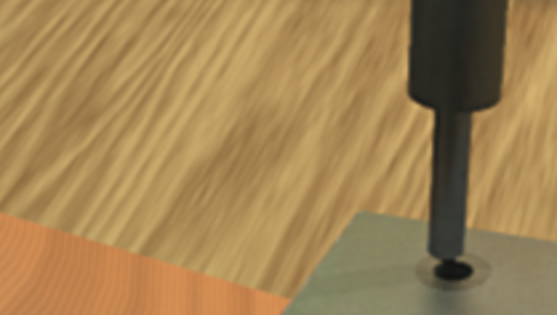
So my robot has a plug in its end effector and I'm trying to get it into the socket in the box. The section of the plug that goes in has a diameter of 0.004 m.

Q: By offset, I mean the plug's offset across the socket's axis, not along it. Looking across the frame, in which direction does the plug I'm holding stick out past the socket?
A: To the left.

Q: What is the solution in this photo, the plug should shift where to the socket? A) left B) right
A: B

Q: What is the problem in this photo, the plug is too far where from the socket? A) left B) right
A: A

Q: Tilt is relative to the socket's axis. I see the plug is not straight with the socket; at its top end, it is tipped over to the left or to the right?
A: It is tipped to the right.
